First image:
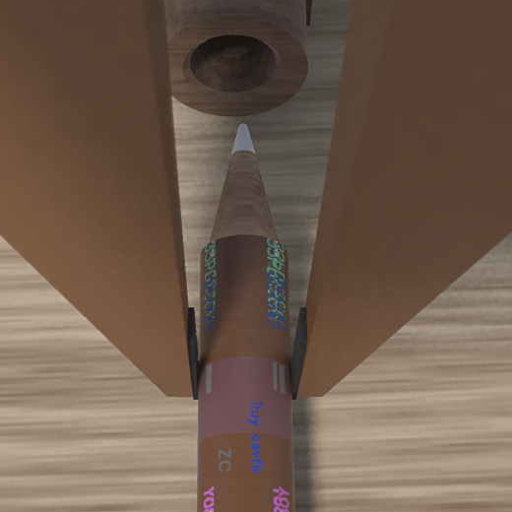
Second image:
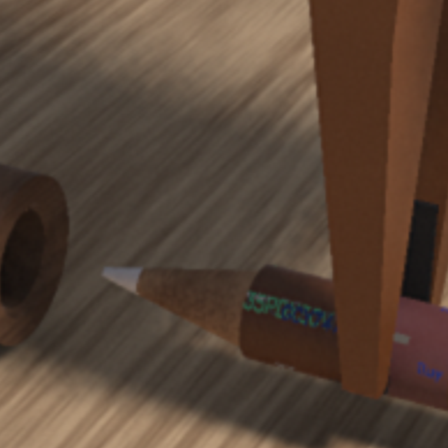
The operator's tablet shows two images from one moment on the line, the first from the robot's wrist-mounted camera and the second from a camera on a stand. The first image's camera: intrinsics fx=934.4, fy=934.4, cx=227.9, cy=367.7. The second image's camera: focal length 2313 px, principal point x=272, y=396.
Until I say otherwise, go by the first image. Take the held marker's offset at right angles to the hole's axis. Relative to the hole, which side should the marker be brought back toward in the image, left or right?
Left
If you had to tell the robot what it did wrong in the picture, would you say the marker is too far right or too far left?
I'd say it's too far right.
